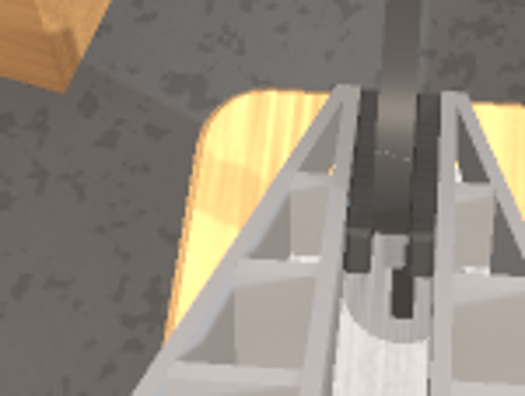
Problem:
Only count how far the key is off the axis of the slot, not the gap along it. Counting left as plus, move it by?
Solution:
-1 mm

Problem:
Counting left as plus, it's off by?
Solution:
1 mm

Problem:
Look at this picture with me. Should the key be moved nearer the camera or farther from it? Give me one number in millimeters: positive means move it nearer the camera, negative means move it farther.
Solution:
+2 mm

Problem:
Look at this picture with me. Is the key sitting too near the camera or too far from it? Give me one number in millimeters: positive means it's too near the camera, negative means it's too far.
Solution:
-2 mm

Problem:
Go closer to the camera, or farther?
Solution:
Closer.
